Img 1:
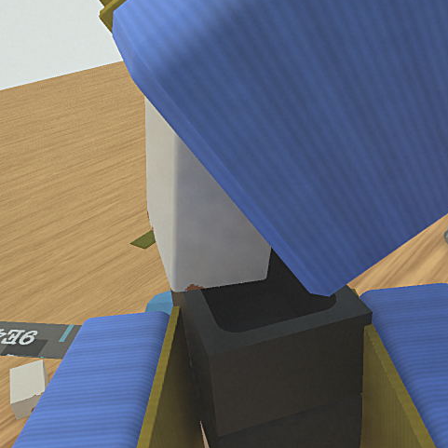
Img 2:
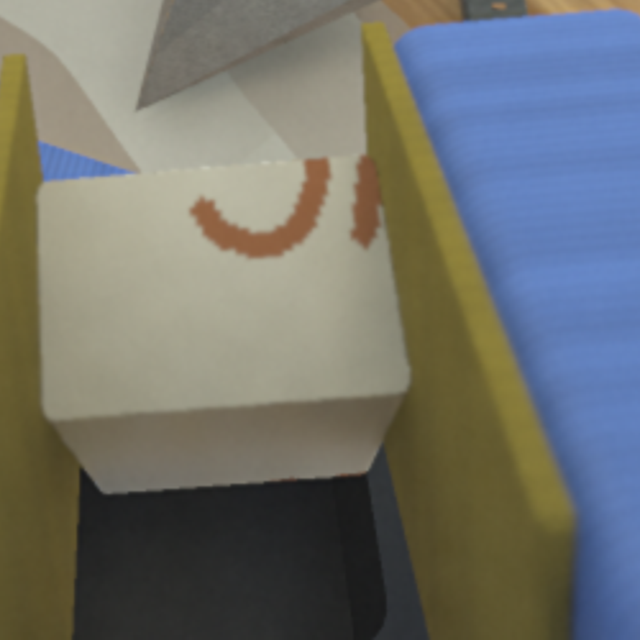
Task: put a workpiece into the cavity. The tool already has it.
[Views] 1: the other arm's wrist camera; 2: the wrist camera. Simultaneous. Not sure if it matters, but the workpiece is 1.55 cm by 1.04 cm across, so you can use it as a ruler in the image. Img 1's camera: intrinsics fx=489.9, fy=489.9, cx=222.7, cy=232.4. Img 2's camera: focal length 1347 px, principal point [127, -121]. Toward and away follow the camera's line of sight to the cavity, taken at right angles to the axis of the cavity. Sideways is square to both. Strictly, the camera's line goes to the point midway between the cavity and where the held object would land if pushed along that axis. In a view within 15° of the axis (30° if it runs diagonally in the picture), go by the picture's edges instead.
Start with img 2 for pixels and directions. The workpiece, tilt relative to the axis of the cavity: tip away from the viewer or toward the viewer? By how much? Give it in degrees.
9° away

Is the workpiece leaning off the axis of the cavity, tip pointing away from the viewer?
yes
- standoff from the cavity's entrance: 5 mm
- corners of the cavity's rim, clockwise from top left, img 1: [182, 249], [277, 228], [344, 305], [222, 337]
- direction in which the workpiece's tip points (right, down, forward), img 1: [-0.07, 0.82, 0.56]

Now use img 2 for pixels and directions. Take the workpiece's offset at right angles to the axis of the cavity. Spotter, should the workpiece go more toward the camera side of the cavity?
Yes

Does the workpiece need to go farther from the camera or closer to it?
Closer to the camera, by 6 mm.
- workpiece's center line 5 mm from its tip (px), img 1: [204, 206]
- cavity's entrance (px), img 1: [254, 274]
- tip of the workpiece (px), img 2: [224, 388]
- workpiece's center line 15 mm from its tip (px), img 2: [219, 328]
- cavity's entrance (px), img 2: [214, 520]

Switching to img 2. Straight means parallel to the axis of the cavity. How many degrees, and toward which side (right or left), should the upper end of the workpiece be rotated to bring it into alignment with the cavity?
4° to the right

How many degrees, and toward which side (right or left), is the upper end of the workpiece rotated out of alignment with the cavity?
4° to the left
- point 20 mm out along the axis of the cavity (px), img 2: [254, 417]
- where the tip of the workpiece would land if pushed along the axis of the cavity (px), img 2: [215, 416]
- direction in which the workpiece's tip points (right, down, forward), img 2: [0.08, 0.52, 0.85]
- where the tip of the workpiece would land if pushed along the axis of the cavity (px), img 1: [206, 282]
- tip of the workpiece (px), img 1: [202, 243]
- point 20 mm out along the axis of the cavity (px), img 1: [245, 112]
